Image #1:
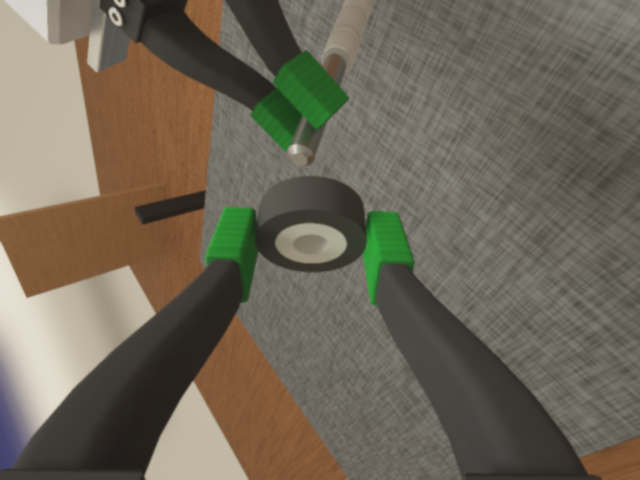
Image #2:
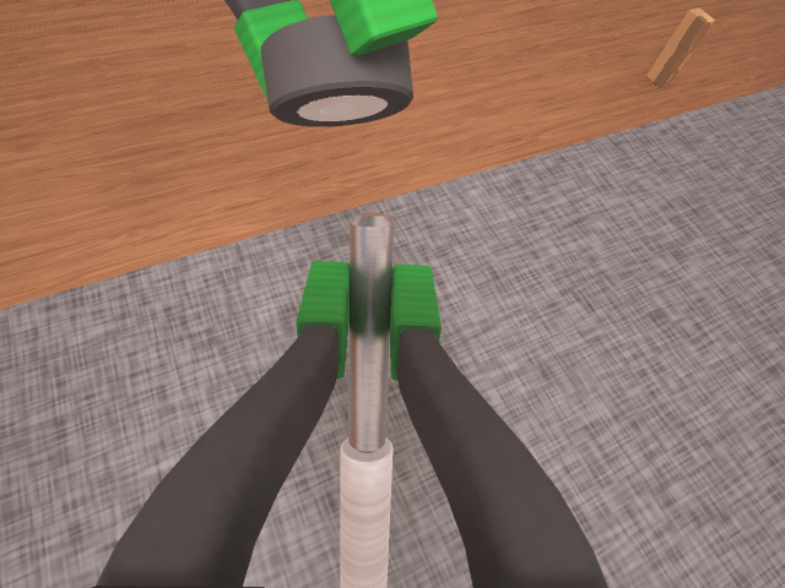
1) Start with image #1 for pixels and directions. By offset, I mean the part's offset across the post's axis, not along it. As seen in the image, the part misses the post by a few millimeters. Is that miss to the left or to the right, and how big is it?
To the right, 9 mm
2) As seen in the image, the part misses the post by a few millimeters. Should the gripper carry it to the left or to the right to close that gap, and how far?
To the left, 9 mm
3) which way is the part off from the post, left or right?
right
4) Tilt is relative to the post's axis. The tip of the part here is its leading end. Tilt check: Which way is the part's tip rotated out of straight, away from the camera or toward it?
The tip is rotated 4.5° away from the camera.
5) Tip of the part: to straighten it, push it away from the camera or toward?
Toward
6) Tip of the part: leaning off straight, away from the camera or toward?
Away
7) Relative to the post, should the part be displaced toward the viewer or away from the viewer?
Away from the viewer
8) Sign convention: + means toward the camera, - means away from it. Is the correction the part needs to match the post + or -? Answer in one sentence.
The correction is -.
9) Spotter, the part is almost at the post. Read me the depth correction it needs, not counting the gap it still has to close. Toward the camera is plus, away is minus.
-4 mm
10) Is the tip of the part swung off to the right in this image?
No.
